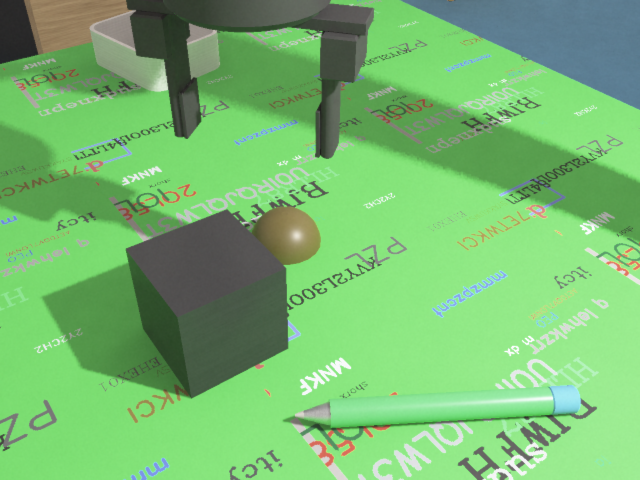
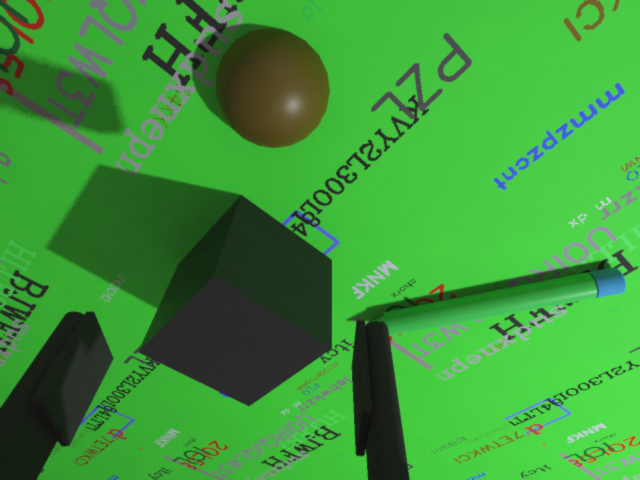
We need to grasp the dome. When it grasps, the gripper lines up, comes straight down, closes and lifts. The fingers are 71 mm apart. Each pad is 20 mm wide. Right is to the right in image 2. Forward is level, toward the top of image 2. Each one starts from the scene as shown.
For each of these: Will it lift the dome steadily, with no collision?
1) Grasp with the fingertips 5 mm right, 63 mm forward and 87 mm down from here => No.
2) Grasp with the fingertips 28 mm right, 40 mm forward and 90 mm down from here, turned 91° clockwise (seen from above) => No.
